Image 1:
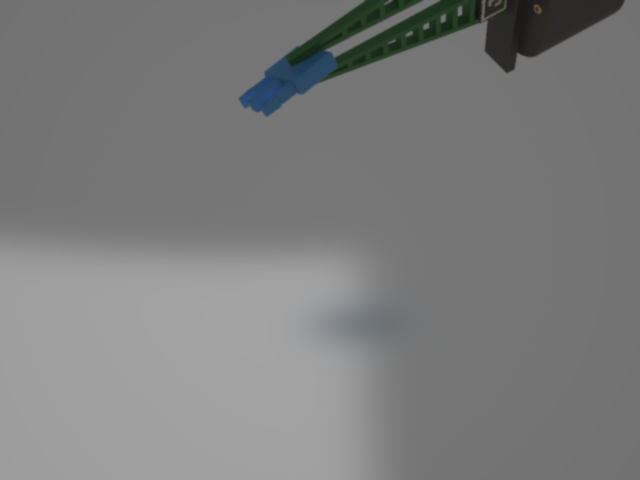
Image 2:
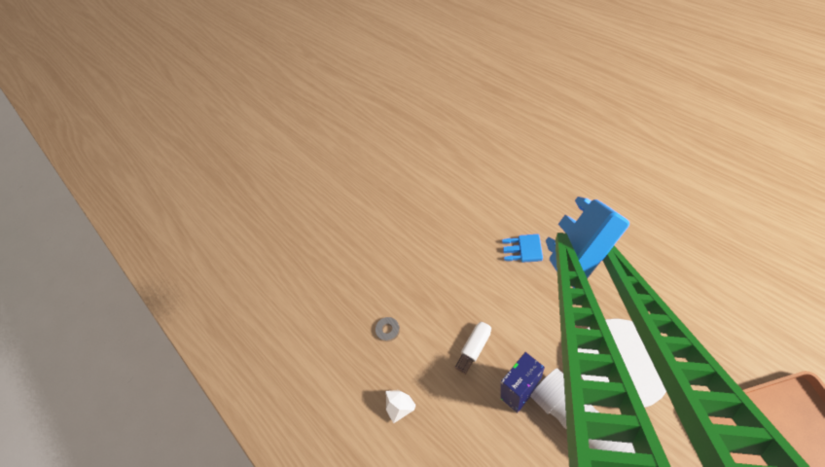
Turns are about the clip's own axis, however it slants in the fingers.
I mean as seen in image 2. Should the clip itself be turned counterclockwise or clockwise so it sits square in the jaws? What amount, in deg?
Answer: 26 degrees counterclockwise

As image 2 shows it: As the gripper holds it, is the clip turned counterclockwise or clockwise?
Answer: Clockwise

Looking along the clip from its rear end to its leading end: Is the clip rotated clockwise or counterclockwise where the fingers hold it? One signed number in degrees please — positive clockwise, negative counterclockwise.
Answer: 26

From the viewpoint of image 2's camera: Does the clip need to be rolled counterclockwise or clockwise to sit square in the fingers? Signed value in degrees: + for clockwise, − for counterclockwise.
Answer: -26
